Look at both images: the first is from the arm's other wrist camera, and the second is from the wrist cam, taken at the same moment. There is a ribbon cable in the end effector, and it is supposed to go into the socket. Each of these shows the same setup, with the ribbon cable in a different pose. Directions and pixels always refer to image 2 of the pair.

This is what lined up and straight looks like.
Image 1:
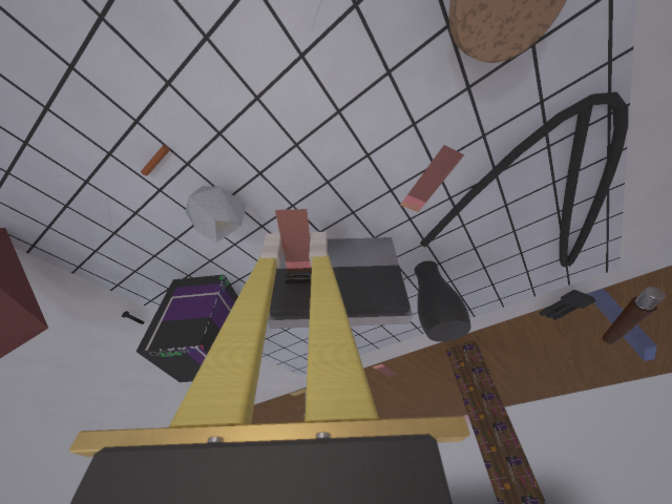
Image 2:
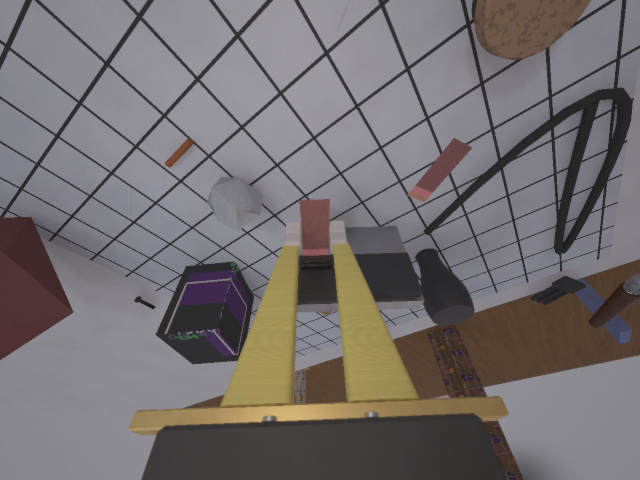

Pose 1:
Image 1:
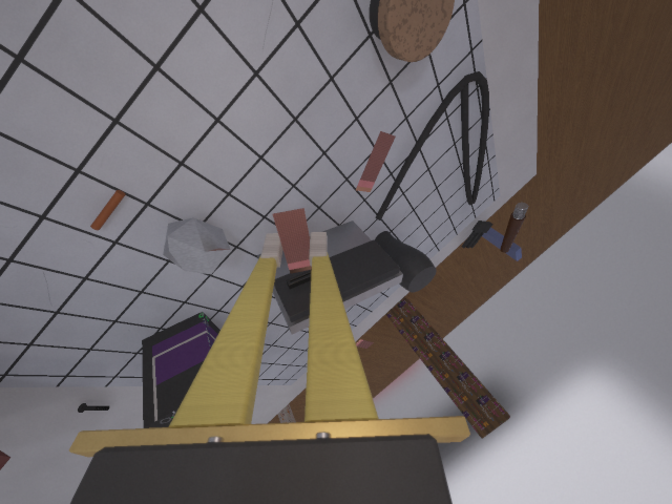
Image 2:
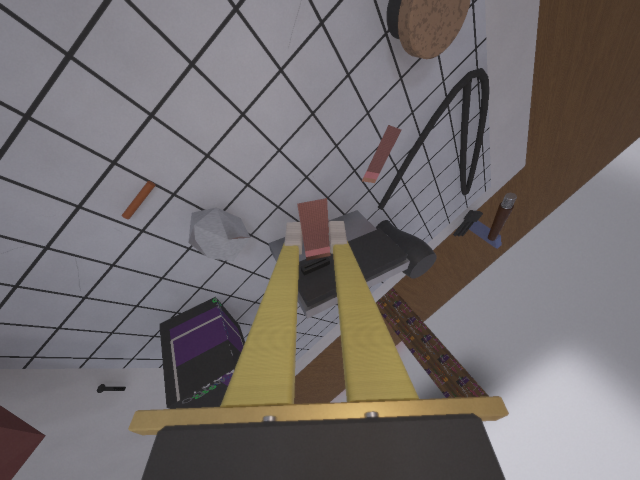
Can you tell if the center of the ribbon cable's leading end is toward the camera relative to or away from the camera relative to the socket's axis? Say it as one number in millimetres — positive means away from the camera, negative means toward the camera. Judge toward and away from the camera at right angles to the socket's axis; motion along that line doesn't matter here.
-6

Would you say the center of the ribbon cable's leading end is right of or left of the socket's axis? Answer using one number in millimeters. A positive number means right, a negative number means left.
2

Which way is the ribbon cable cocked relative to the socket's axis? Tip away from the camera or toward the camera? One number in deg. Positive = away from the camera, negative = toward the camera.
1

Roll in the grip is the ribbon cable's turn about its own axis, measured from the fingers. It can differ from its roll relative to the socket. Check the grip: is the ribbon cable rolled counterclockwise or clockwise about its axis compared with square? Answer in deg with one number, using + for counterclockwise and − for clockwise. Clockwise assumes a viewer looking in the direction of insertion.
10

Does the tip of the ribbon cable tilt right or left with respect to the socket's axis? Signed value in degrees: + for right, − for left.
2

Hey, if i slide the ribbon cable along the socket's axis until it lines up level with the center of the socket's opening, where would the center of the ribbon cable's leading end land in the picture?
[319, 268]

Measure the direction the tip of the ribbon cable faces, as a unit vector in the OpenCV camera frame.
[0.07, 0.69, 0.72]
